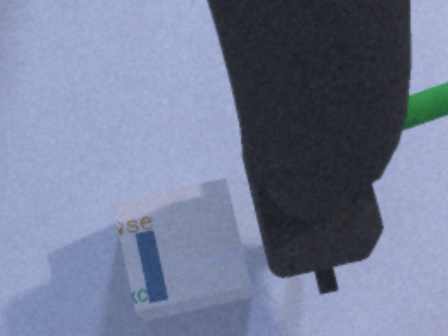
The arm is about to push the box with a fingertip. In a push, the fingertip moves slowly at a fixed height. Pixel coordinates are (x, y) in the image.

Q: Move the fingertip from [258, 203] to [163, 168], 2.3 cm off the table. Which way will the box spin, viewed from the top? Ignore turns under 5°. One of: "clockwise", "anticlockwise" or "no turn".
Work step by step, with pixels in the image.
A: In the image, it goes mostly left.
The center of mass is at [183, 251].
The push's line passes above the center of mass.
Pushing left, above the center of mass, turns it counterclockwise.
Answer: anticlockwise
